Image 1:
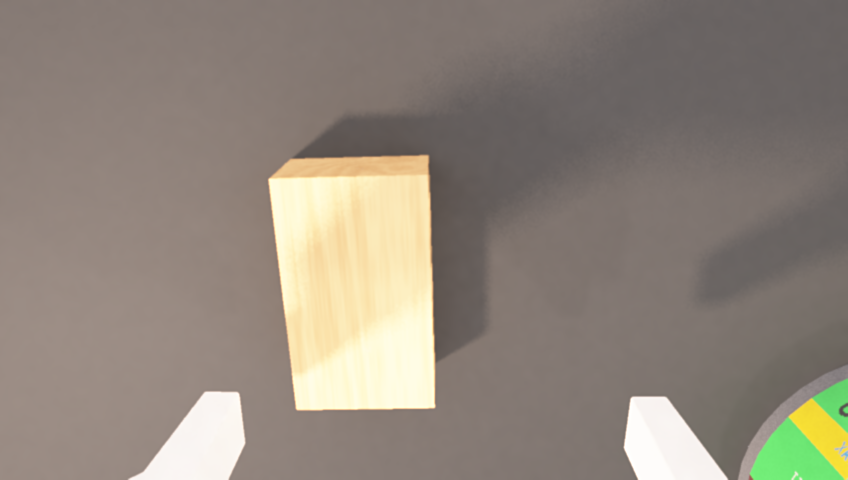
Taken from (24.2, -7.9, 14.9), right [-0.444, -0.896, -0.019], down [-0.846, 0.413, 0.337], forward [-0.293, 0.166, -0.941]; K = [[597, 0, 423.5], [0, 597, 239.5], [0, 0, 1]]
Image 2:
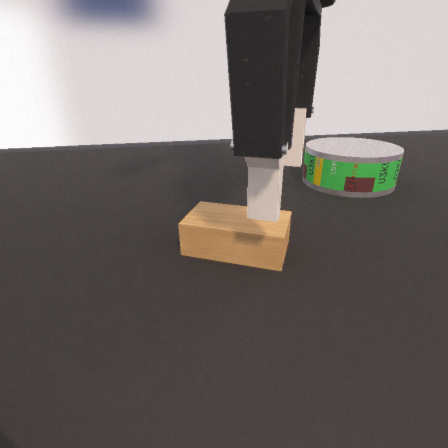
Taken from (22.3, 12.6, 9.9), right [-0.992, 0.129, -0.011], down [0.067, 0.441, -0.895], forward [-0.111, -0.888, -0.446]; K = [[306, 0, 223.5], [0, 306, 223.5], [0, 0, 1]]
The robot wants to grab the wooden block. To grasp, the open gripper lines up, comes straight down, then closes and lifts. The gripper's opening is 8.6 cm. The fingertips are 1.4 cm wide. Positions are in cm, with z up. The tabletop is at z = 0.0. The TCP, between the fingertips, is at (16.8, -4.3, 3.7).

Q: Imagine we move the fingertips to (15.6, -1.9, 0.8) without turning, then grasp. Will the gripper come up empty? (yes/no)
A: yes

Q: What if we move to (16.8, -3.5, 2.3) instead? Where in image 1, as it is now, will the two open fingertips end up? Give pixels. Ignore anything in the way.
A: (234, 393) and (581, 397)

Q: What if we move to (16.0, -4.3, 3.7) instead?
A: (259, 443) and (639, 448)

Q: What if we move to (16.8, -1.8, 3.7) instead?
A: (150, 458) and (524, 462)

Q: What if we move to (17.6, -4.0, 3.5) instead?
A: (211, 389) and (598, 393)

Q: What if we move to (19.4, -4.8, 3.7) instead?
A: (196, 315) and (607, 319)
